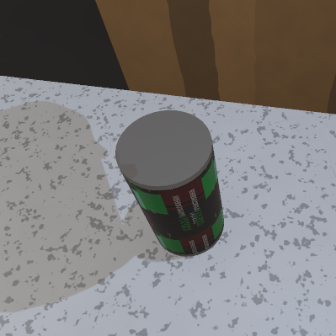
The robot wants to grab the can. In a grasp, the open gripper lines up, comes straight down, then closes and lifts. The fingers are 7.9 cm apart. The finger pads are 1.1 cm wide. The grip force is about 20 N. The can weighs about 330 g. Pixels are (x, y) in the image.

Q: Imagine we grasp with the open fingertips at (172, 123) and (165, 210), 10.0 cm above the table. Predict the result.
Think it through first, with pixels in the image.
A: Way in: clear.
The fingers overlap it by 2.2 cm from their tips.
Width at the pads: 6.5 cm
Once gripped, the pads press on it head-on.
Weight: about 330 g
Center of mass: (179, 191), 0.1 cm horizontally from the middle of where it's gripped
The pads can hold that.
Answer: It's held firmly, and lifts cleanly.
